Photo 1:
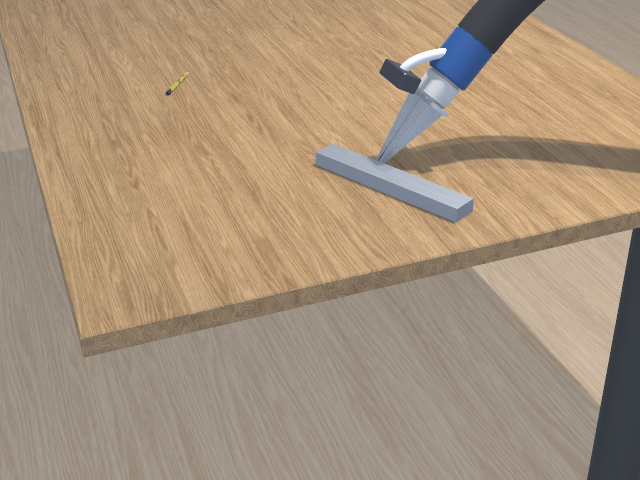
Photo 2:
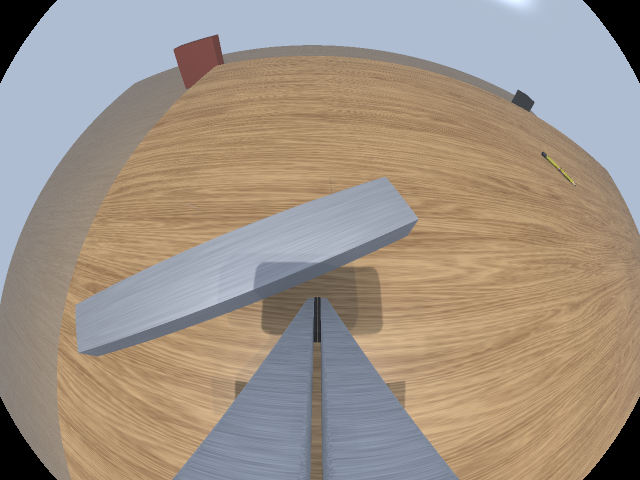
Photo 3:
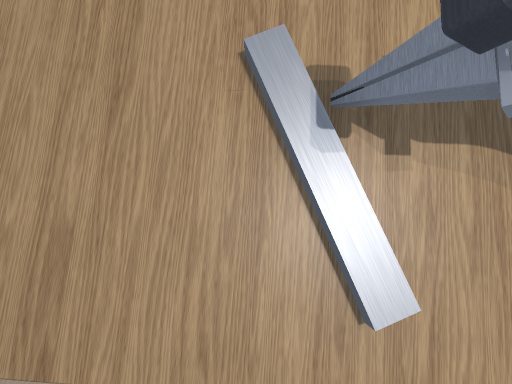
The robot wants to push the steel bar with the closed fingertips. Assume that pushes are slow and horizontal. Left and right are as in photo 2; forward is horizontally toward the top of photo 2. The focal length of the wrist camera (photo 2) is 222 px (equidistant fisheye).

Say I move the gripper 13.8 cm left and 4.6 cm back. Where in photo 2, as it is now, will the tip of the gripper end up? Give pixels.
(116, 347)

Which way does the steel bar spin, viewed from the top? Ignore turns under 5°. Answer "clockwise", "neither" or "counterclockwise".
neither
